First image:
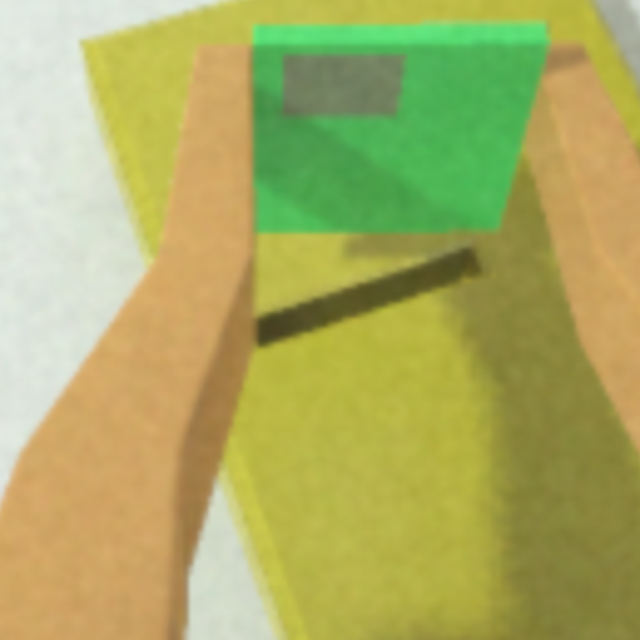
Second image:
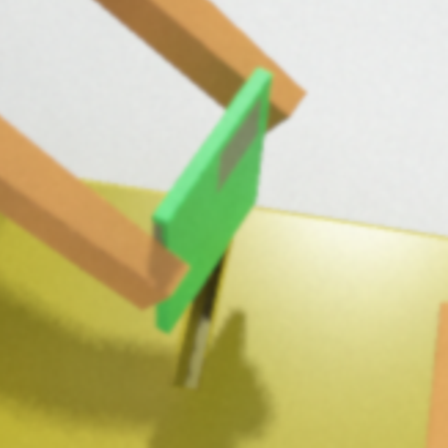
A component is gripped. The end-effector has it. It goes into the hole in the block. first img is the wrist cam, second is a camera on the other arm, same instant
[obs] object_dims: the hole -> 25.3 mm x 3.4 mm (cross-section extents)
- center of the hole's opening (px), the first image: [367, 294]
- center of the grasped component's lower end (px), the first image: [374, 224]
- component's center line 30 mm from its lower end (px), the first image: [400, 47]
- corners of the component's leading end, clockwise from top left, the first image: [250, 215], [496, 213], [497, 231], [250, 234]
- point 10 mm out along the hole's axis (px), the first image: [374, 257]
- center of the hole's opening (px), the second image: [201, 307]
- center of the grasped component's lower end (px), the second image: [207, 263]
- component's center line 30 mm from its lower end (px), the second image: [213, 150]
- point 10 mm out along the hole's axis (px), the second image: [198, 276]
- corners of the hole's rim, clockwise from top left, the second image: [207, 233], [229, 236], [195, 386], [172, 382]
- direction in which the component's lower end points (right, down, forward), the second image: [-0.16, 0.49, 0.85]
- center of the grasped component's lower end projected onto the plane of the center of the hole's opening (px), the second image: [211, 310]
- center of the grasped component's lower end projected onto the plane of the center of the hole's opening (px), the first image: [364, 280]

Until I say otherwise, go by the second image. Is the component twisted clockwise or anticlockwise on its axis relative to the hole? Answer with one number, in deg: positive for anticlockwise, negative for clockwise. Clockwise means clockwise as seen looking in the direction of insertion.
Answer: -19

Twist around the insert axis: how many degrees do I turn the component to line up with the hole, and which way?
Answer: 19°, counterclockwise

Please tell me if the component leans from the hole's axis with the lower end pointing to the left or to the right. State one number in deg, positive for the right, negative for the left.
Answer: -4

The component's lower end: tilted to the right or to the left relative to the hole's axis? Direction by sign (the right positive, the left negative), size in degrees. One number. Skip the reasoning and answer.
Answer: -4

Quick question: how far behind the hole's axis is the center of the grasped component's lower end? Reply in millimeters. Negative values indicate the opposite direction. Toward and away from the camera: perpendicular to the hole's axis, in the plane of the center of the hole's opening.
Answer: -0.6

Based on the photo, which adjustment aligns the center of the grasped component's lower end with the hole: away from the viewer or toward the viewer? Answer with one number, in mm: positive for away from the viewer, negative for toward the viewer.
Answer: 0.6

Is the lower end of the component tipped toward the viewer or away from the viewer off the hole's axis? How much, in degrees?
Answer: away, 3°

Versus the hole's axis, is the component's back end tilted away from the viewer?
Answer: no

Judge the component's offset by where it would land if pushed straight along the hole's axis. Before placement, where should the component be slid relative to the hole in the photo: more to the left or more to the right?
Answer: It should be slid more to the left.

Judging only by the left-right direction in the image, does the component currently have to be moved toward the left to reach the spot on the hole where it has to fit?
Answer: Yes
